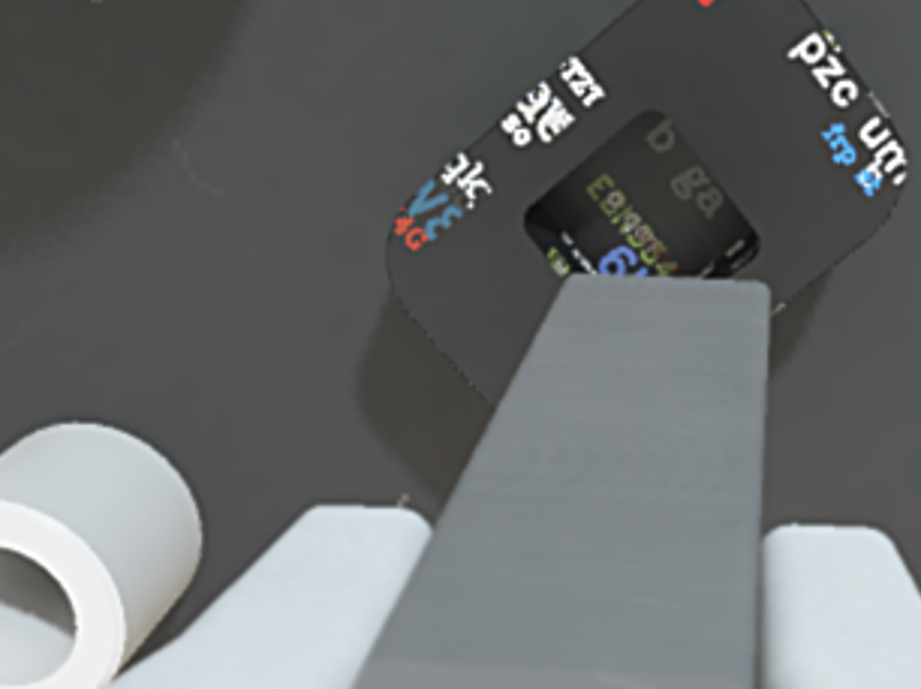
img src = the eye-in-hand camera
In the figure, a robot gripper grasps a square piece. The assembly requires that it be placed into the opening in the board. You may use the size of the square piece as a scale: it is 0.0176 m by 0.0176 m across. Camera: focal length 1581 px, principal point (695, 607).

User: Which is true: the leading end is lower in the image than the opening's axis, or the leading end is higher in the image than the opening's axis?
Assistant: lower

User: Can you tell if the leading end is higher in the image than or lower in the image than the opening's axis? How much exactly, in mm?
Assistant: lower, 5 mm

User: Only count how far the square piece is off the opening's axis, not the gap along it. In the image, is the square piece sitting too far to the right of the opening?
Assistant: Yes

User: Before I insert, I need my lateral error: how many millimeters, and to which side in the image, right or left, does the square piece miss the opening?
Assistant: 4 mm, right

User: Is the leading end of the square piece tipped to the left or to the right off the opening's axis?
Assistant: right

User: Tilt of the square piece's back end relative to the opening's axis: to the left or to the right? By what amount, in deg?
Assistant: left, 1.9 deg

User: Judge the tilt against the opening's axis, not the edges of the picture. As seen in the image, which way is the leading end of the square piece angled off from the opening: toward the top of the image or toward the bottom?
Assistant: top

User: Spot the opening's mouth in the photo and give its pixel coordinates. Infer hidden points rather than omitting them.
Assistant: (641, 233)

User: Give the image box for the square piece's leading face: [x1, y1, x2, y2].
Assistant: [564, 272, 771, 477]

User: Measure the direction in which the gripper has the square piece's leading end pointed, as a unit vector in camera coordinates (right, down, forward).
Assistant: [0.05, -0.43, 0.90]

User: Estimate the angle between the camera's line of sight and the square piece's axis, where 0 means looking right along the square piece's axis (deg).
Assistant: 17.5 deg

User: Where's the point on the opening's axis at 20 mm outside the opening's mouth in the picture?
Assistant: (631, 270)

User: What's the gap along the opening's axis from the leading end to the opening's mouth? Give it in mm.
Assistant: Hard to tell when looking along the axis: about 30 to 49 mm. A look from the side would help.

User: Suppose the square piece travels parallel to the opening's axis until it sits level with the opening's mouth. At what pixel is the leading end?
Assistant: (679, 276)

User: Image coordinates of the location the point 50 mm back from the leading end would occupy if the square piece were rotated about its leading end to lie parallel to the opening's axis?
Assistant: (630, 607)

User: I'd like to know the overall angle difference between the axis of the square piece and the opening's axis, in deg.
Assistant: 2.5 deg
